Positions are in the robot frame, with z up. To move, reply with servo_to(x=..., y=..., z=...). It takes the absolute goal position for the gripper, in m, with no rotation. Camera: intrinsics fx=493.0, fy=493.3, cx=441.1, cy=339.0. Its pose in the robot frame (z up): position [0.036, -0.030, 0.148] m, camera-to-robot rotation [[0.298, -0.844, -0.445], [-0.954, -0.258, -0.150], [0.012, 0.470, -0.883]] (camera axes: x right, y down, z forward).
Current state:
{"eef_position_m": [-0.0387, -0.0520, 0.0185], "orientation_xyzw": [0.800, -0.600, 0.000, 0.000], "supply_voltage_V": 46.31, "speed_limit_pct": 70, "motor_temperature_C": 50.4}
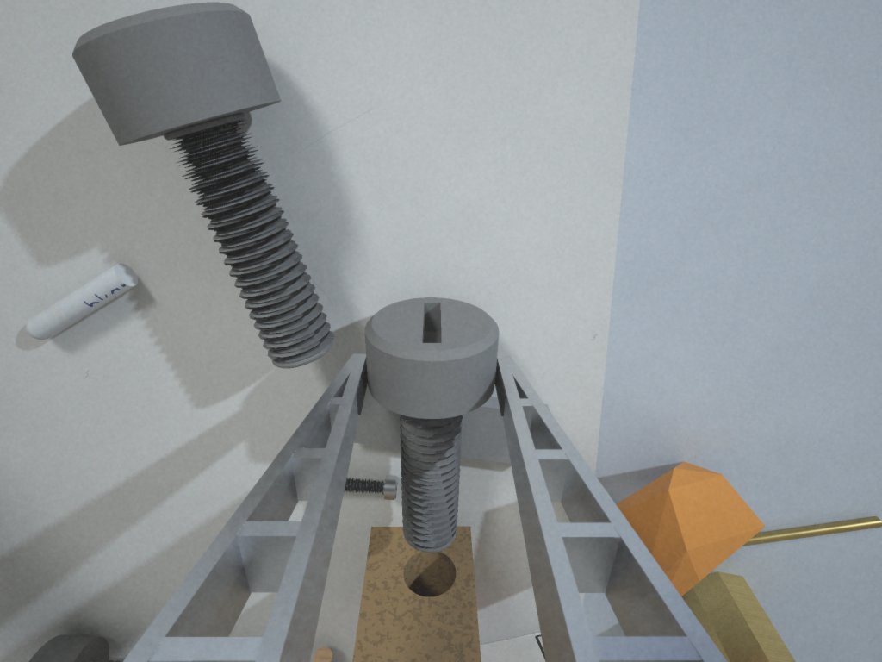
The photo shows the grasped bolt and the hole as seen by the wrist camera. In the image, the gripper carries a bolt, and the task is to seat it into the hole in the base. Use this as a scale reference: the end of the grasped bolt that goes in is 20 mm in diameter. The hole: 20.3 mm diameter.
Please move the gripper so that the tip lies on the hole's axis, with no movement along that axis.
servo_to(x=-0.0387, y=-0.0519, z=0.0185)

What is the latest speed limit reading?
70%

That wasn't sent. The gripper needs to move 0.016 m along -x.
servo_to(x=-0.0547, y=-0.0520, z=0.0185)
